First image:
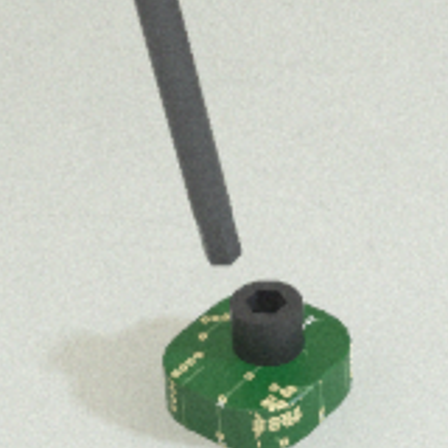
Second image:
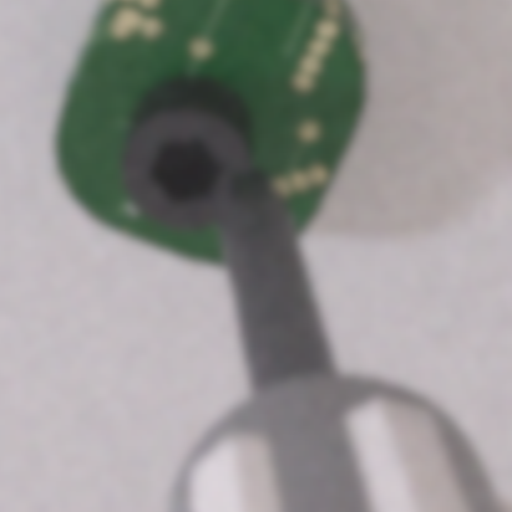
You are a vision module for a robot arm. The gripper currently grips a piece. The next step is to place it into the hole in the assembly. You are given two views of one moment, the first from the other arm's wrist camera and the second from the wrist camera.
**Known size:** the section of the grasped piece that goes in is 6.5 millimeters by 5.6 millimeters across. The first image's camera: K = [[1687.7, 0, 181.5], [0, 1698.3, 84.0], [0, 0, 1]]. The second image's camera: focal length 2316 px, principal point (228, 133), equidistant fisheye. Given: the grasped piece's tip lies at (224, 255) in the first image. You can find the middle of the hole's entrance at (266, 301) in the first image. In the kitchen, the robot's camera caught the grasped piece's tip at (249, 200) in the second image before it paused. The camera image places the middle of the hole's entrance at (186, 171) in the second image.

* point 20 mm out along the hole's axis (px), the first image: (260, 201)
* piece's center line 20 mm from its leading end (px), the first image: (199, 164)
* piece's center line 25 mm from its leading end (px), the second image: (271, 286)
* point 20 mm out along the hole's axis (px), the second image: (173, 269)
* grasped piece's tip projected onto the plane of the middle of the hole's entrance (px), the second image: (252, 154)
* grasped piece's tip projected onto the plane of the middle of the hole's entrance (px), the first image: (227, 303)
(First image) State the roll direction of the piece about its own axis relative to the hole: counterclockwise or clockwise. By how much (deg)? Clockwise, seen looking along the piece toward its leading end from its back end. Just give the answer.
clockwise, 2°
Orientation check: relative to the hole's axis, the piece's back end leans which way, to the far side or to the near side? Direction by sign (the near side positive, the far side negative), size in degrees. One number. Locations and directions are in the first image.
8
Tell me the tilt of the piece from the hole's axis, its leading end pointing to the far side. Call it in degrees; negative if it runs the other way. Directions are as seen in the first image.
8
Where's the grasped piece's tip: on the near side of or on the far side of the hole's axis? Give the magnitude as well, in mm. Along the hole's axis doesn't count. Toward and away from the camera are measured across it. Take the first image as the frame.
far side, 0.1 mm
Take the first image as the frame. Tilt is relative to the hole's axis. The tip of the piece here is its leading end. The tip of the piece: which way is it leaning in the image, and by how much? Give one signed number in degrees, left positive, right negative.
-8°
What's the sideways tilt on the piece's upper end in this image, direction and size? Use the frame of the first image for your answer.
Left, 8°
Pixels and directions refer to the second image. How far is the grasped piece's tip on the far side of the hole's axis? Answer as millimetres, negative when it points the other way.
-2.4
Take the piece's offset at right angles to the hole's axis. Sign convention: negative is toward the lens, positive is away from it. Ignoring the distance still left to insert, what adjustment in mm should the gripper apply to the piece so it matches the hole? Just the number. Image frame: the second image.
2.4
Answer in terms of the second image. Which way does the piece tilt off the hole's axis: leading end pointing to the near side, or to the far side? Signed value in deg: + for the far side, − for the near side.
10
